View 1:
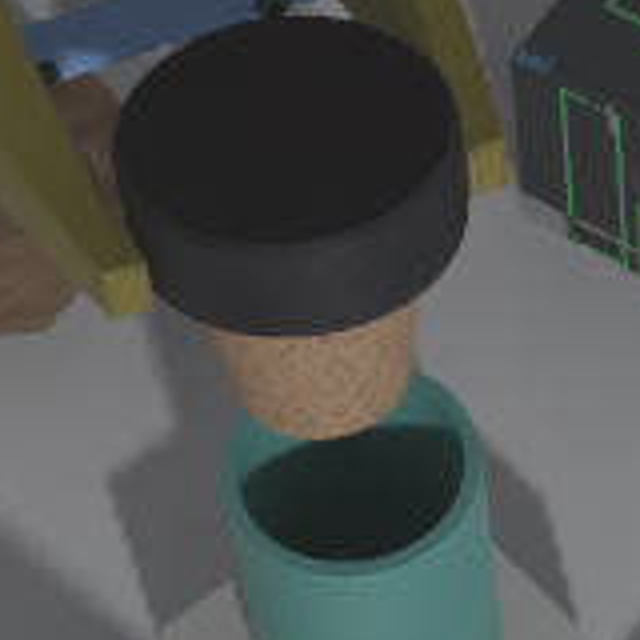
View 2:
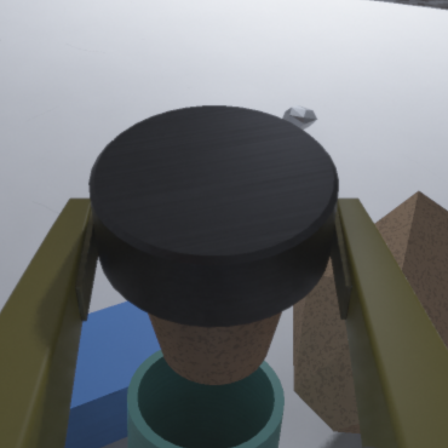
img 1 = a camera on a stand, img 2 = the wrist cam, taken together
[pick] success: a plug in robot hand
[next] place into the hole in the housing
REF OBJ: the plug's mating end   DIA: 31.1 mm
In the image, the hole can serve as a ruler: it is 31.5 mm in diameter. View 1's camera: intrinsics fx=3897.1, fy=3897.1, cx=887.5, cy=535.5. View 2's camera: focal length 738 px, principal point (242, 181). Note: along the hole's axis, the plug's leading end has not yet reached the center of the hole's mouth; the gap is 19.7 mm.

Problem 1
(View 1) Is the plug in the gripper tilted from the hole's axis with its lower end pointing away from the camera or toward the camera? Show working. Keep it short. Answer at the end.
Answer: If it were straight, the plug would be seen about 35° from end-on
It's seen about 43° from end-on
Its upper end leans 43 - 35 = 8° away from the camera, so its lower end points toward the camera
=> toward
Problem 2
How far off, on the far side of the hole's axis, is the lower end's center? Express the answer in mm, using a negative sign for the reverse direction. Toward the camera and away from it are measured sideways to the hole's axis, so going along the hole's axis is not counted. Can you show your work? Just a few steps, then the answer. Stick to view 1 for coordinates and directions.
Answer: View 1: lower end at (322, 374), hole at (350, 465)
View 2: lower end at (215, 338), hole at (206, 394)
Let g be the gap along the axis, d the offset away from view 1's camera, and s the offset to the right in view 1
s ≈ -1.6 mm
In view 1 it looks 12.7 mm out along the axis: 0.55 g + 0.83 d = 12.7
In view 2 it looks 11.5 mm out along the axis: 0.68 g - 0.72 d + 0.16 s = 11.5
Solving: g = 19.7 mm, d = 2.3 mm
=> +2.3
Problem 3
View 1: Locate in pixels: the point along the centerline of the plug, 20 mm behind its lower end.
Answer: (307, 269)
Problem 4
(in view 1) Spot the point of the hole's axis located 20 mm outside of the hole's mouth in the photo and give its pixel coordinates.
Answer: (336, 384)
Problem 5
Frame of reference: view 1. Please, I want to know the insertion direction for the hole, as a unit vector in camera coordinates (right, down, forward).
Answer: [-0.02, 0.53, 0.85]
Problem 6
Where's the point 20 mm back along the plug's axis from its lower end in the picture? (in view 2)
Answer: (215, 273)
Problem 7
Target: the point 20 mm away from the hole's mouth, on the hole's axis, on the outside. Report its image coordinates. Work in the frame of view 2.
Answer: (210, 329)
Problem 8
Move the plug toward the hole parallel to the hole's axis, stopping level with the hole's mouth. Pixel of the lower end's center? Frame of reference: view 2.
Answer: (210, 402)
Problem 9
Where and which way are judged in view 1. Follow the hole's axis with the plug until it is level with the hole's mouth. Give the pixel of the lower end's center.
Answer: (336, 454)
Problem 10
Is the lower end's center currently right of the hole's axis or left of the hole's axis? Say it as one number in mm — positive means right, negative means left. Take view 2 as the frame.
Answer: +1.1
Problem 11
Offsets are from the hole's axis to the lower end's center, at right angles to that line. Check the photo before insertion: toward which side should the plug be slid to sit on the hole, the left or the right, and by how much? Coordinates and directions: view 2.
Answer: The left, 1.1 mm
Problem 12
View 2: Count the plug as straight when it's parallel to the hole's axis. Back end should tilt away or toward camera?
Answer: away
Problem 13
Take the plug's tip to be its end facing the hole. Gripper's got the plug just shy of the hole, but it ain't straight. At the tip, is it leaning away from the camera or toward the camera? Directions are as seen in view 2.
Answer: Away
